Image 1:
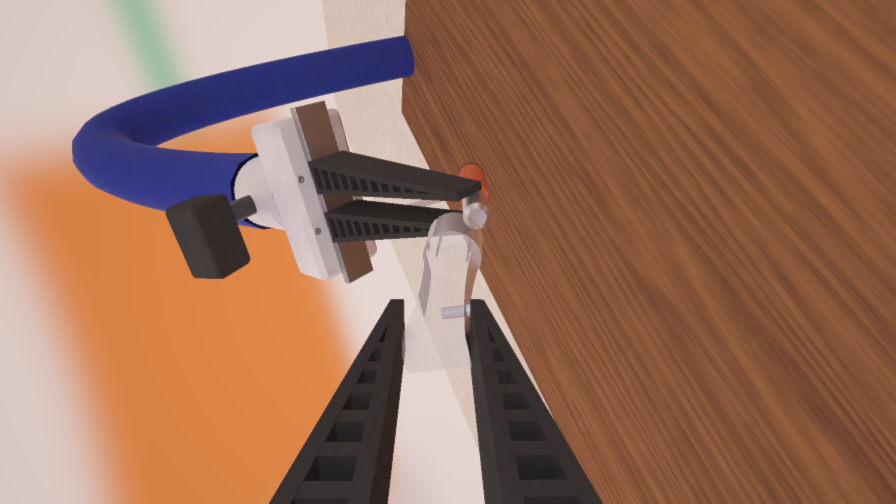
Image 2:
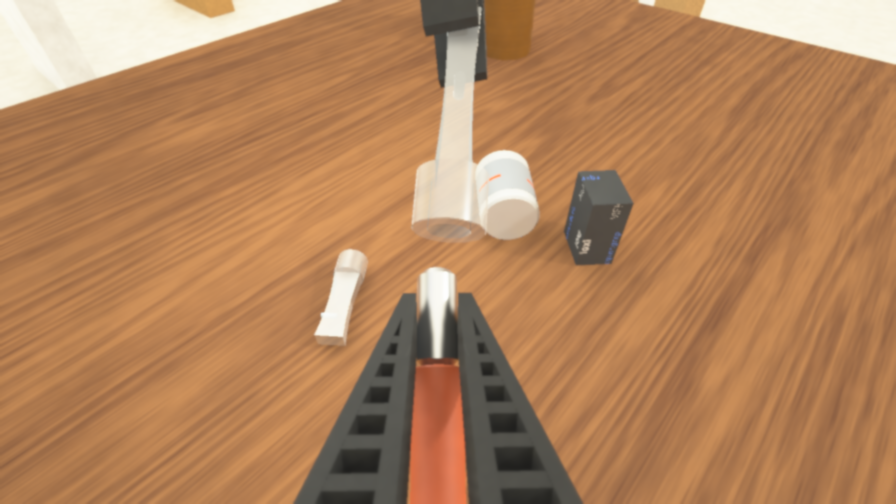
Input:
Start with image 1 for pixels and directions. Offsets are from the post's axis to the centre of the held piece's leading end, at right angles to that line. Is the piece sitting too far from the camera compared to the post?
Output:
Yes
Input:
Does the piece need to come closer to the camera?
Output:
Yes.
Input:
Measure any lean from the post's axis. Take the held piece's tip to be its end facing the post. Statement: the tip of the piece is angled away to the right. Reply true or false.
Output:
true
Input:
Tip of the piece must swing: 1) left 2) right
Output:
1
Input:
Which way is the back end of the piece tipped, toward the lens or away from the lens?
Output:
Away from the lens
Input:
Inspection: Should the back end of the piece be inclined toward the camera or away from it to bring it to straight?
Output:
The back end should be inclined 5° toward the camera.
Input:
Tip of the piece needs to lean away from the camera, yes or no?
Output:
Yes
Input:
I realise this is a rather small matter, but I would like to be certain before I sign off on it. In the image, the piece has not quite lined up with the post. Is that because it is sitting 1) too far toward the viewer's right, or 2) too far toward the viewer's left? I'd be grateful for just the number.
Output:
2
